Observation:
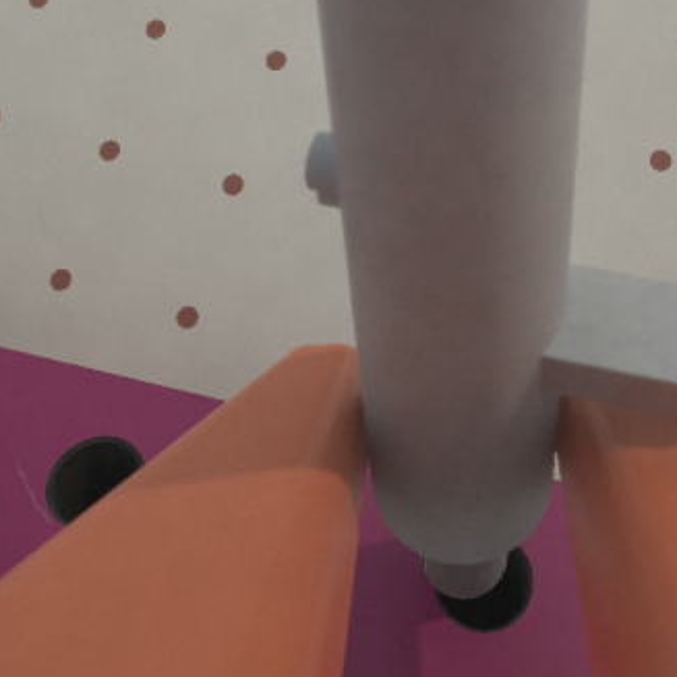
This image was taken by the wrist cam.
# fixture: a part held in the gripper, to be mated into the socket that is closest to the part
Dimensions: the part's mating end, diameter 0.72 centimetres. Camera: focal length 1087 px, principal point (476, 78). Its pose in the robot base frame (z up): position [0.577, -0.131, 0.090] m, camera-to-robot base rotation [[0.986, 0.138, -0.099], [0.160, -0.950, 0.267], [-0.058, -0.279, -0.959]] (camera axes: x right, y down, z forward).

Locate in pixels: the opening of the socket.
(483, 579)
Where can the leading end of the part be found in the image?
(464, 554)
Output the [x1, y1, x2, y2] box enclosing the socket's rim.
[438, 533, 528, 627]
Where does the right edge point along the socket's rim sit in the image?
(528, 586)
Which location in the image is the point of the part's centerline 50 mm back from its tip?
(457, 198)
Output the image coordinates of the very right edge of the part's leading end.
(507, 560)
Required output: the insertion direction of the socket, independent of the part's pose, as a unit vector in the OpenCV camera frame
[-0.05, 0.69, 0.72]
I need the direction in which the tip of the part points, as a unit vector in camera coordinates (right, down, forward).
[0.00, 0.67, 0.74]
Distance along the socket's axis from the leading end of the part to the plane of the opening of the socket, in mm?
2.8 mm
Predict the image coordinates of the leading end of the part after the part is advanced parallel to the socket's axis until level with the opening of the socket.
(462, 566)
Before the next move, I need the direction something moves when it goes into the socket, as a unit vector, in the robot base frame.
[-0.03, -0.47, -0.88]
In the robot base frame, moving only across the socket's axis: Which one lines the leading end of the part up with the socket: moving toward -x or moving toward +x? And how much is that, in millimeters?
+x, 1.9 mm
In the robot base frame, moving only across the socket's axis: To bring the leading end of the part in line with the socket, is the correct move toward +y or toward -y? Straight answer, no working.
-y
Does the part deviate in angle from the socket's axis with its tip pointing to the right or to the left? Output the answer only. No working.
right
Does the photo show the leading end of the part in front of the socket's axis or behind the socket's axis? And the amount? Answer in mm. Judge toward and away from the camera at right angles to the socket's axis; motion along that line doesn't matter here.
behind, 0.7 mm
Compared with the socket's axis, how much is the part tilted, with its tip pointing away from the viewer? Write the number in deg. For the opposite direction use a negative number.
2
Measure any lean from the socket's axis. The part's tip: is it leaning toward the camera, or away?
away
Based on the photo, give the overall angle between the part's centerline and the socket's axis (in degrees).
3°
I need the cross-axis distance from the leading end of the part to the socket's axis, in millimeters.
2.0 mm
